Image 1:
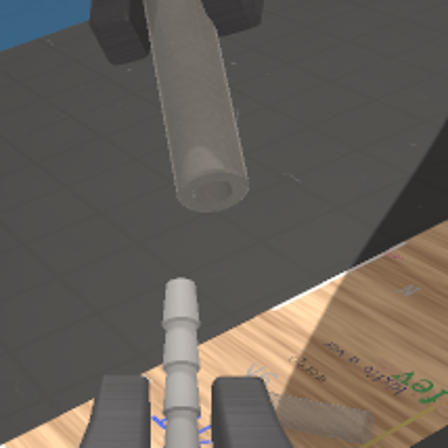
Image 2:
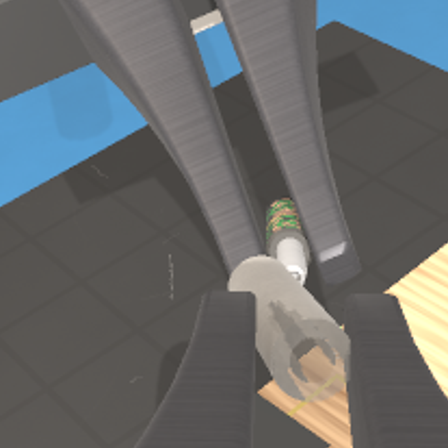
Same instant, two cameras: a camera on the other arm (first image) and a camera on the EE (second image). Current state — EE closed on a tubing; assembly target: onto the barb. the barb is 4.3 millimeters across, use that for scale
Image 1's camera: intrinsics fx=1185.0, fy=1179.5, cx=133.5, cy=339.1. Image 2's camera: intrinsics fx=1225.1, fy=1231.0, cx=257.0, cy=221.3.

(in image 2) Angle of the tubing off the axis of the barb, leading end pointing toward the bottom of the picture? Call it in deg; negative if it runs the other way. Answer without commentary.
0.3
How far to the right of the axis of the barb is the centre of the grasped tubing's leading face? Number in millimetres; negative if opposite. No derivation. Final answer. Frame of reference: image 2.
-5
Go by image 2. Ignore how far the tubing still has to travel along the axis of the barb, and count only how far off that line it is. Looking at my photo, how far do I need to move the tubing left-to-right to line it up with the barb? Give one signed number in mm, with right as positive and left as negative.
+5 mm
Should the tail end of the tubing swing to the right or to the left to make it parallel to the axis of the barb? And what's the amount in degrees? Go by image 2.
8.2 degrees left
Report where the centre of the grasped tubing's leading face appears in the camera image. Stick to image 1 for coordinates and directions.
[213, 192]
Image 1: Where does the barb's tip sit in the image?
[180, 285]
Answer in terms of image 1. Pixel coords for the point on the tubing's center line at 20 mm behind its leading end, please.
[189, 66]
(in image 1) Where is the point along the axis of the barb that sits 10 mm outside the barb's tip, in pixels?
[180, 212]
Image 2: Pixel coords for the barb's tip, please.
[293, 277]
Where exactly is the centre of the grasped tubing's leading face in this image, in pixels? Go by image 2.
[260, 287]
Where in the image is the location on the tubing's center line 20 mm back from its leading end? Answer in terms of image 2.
[284, 321]
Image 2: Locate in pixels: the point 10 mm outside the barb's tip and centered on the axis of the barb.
[294, 292]
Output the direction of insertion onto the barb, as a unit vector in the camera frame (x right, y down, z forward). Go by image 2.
[0.01, -0.15, 0.99]
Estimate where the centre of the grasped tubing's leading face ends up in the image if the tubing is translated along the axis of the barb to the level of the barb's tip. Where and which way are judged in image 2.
[260, 271]
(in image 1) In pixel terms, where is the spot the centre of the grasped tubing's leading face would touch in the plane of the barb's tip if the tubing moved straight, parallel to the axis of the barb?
[215, 275]
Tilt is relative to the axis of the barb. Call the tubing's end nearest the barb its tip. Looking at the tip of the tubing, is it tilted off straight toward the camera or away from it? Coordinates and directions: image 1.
Toward
